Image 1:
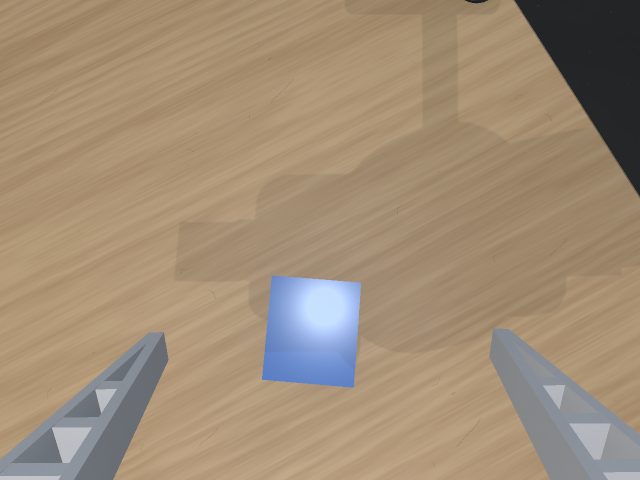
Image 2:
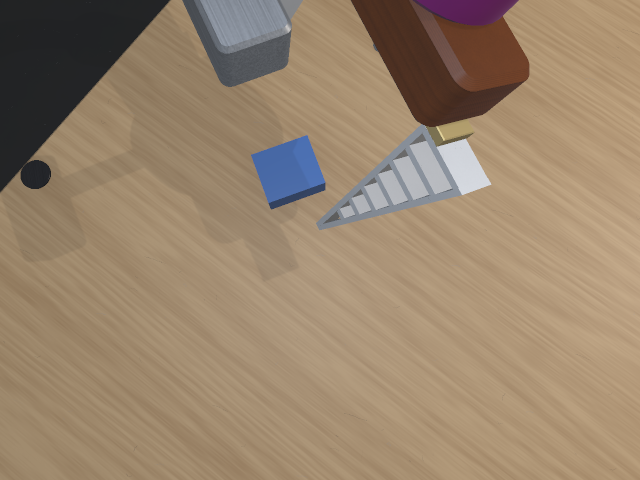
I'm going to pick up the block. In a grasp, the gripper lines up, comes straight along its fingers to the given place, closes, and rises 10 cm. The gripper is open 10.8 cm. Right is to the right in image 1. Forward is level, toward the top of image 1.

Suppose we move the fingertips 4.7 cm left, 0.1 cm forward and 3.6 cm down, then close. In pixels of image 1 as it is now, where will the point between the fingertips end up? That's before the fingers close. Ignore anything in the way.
[214, 334]

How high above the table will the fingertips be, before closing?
1.0 cm

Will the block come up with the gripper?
No.

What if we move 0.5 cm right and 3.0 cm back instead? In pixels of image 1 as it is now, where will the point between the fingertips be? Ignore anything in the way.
[342, 439]

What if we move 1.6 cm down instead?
[327, 340]

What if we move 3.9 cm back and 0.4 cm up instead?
[329, 472]

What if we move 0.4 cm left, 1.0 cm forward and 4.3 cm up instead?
[309, 319]

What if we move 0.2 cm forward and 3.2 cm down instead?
[327, 332]

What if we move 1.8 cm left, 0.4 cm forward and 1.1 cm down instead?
[278, 330]

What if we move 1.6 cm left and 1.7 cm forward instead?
[280, 294]
